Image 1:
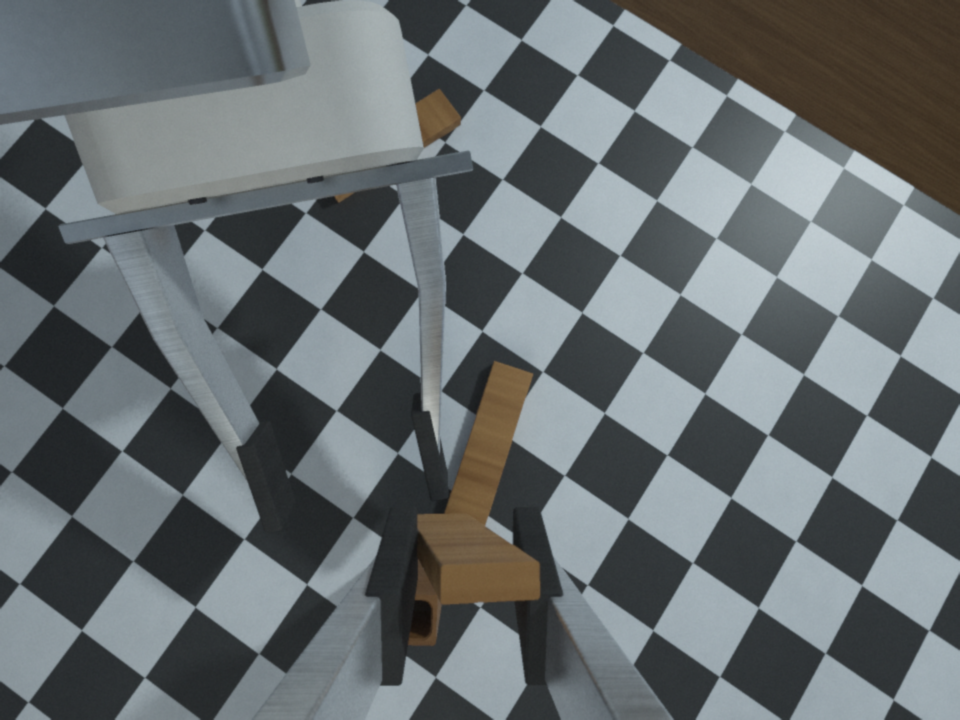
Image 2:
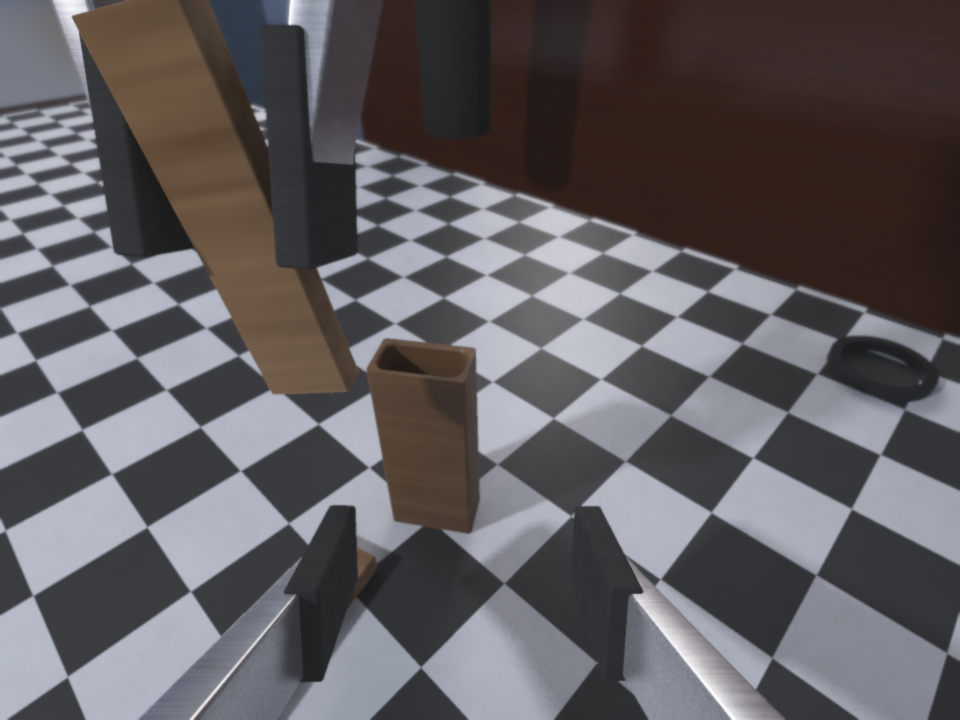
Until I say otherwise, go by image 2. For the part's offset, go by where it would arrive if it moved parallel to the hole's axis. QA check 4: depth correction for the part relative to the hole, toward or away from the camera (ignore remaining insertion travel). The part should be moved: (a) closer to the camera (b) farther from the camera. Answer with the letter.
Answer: b
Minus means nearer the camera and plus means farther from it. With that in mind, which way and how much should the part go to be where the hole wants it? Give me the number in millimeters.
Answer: +22.5 mm
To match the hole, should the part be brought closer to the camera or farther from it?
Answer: Farther
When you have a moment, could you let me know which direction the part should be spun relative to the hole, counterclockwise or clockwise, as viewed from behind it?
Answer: Clockwise
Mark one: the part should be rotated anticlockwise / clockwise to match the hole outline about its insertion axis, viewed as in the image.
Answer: clockwise
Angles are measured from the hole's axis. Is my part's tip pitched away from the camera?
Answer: No.
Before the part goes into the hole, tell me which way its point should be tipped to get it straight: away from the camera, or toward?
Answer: Away
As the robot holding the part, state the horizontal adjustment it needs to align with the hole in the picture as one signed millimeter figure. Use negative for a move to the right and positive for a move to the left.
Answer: -25.7 mm
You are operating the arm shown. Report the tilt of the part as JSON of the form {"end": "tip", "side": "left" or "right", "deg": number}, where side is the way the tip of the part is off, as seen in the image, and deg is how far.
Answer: {"end": "tip", "side": "right", "deg": 9}
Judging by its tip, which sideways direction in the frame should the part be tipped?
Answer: Left
